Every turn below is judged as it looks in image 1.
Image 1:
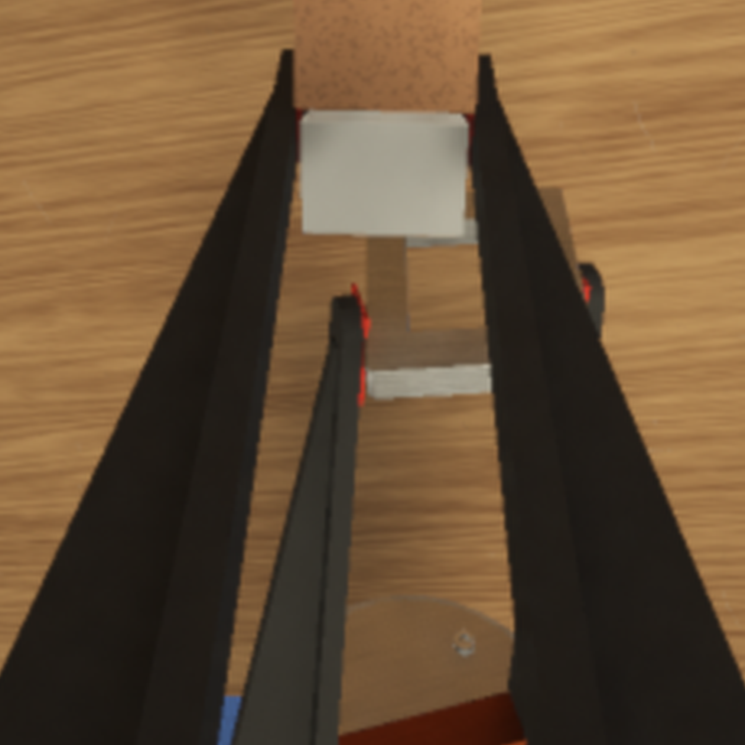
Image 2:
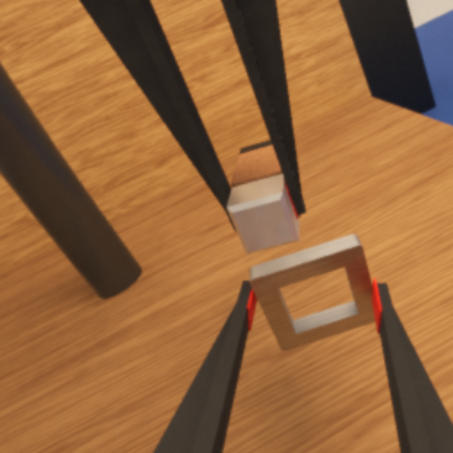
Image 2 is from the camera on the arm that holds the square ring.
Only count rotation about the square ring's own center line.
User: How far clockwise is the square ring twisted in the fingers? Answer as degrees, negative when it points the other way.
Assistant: +15.1
